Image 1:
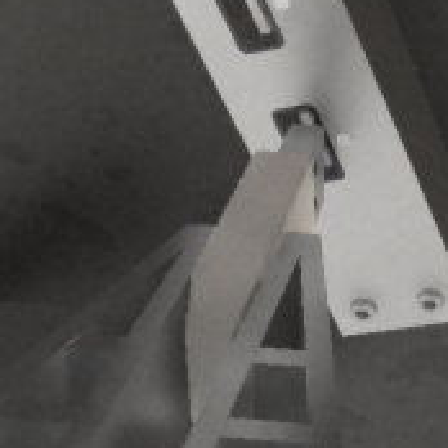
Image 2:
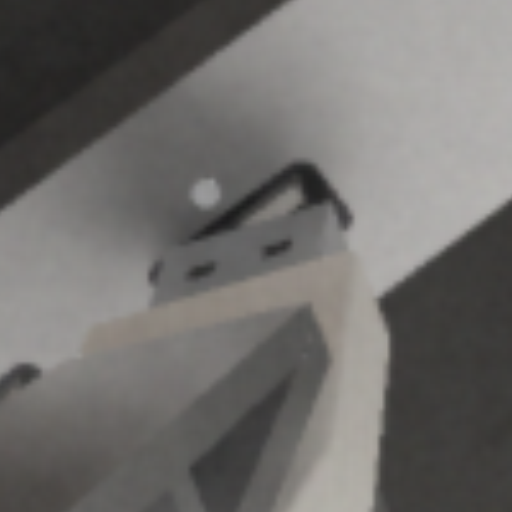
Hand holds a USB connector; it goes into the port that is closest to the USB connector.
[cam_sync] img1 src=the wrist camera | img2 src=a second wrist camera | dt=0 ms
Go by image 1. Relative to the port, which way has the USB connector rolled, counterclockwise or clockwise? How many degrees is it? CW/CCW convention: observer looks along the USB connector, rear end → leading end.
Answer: clockwise, 17°
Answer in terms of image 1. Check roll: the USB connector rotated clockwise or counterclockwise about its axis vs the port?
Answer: clockwise
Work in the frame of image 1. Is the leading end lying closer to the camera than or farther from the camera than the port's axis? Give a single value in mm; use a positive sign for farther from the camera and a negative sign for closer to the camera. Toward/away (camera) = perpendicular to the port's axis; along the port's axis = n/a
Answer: 0
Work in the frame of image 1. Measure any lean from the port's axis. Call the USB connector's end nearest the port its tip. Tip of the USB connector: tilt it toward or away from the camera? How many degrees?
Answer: Toward, 9°
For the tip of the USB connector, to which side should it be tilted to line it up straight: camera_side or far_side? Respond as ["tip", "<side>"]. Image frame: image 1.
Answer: ["tip", "camera_side"]
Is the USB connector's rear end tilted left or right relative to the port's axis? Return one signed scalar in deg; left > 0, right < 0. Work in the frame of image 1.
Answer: 4
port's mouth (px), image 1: (308,145)
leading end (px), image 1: (308,161)
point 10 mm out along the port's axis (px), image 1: (293,196)
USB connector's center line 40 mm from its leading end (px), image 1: (219,362)
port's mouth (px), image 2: (251,247)
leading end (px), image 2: (258,252)
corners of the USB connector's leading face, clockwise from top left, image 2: (165,248), (331,199), (352,256), (187,305)
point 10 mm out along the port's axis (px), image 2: (259,300)
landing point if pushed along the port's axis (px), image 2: (256,238)
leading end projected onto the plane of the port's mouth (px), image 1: (312,148)
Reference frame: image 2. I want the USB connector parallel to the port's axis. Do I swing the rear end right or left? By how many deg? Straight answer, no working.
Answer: right, 10°
